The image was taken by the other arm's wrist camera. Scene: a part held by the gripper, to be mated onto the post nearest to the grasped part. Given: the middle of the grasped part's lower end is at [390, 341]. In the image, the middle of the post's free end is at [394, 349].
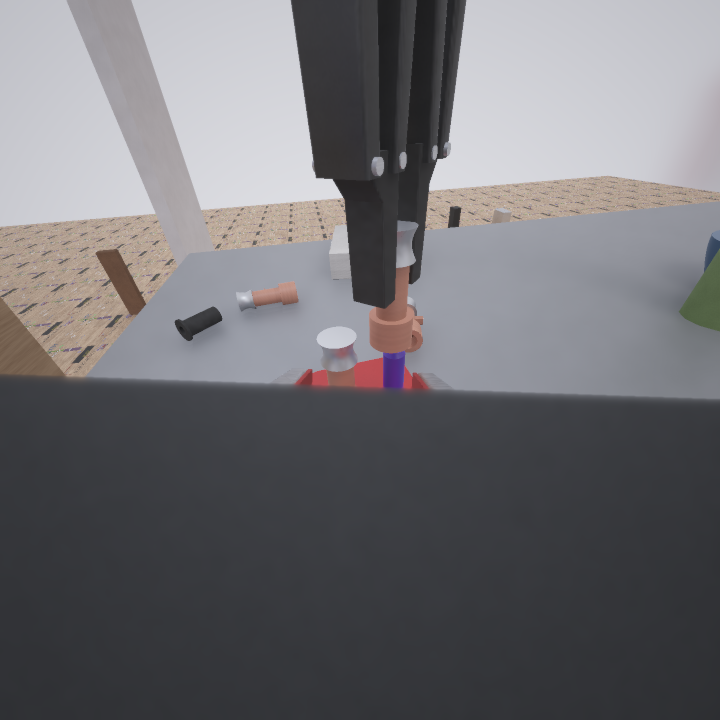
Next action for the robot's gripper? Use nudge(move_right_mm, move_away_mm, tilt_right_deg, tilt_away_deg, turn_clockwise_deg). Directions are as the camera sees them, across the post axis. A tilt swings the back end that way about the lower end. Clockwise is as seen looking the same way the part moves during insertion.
nudge(2.1, 4.4, -1, -1, 0)
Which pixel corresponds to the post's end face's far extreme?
[394, 345]
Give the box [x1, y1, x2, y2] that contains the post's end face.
[386, 345, 401, 354]
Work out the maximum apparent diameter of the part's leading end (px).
42 px
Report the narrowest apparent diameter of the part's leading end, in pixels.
23 px
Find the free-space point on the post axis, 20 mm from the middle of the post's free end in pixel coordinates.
[395, 316]
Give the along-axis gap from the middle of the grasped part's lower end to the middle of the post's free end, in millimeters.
8.1 mm
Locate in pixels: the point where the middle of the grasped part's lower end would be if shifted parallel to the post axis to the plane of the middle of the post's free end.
[390, 354]
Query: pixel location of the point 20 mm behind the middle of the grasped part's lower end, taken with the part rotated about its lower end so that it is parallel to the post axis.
[390, 306]
